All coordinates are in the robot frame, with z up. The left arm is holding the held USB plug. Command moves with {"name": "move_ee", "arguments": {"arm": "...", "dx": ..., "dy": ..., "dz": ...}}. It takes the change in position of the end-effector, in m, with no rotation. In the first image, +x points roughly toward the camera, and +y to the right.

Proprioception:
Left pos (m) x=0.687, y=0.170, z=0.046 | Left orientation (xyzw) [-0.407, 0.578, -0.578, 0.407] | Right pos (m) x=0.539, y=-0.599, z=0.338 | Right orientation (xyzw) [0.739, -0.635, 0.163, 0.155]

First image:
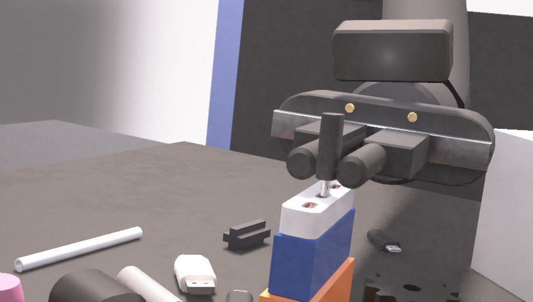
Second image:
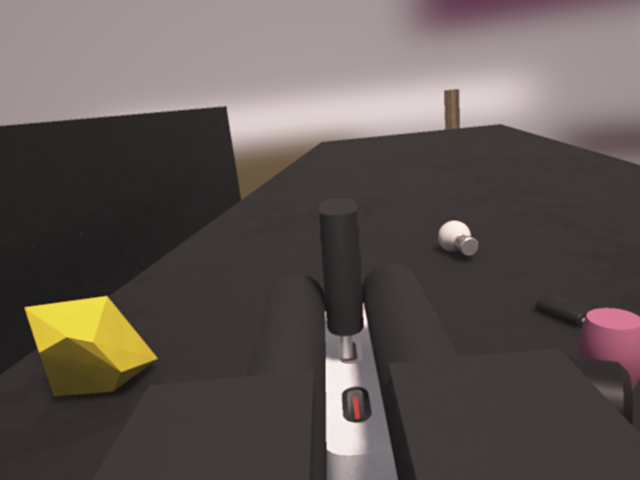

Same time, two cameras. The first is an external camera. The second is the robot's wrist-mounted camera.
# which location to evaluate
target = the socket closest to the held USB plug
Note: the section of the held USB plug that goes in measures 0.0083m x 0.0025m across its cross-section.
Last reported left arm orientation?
[-0.407, 0.578, -0.578, 0.407]
